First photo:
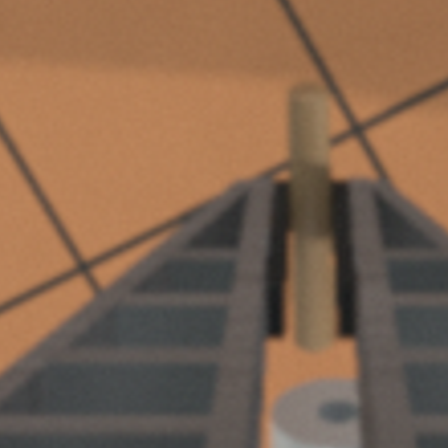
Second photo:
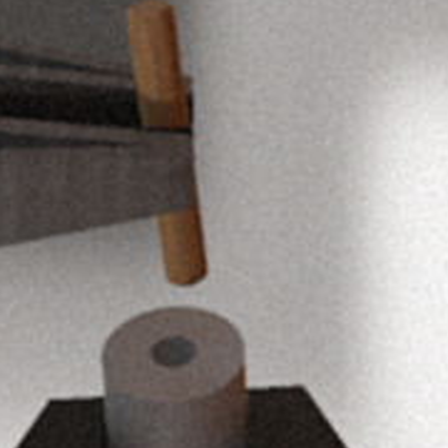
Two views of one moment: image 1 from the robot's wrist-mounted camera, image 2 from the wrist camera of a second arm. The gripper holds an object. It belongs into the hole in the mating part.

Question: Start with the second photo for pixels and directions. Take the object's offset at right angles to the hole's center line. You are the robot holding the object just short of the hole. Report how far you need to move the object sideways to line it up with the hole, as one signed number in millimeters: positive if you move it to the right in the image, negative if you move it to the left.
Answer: -1.8 mm
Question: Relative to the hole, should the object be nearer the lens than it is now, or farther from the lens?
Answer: Nearer
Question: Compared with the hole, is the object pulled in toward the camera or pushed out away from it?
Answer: Pushed out
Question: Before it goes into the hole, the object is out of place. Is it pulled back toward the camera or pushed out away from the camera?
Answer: Pushed out
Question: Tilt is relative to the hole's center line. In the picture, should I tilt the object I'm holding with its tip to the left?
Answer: Yes
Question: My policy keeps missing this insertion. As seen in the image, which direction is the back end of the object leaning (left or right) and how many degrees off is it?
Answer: Left, 4 degrees
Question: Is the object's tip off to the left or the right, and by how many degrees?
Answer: The right, 4°
